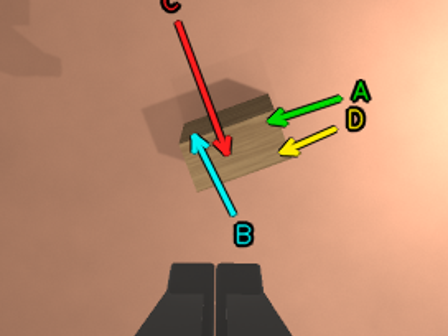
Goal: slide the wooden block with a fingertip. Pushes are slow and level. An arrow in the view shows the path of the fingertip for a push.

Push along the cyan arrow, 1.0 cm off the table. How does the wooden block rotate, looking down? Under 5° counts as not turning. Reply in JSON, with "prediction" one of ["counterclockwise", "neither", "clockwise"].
{"prediction": "clockwise"}
